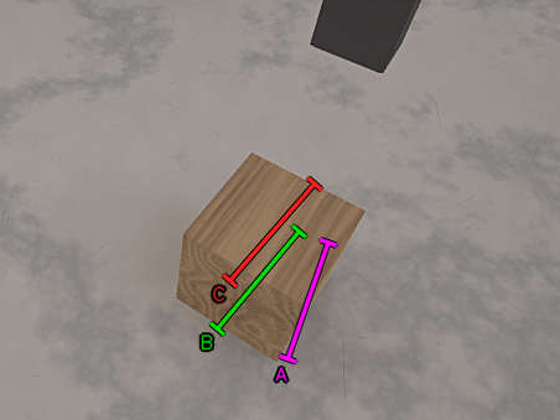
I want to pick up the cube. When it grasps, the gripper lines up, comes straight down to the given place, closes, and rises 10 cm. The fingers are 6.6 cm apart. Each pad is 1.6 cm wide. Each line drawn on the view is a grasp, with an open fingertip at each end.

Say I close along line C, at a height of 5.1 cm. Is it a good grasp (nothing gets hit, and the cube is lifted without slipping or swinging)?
Yes.
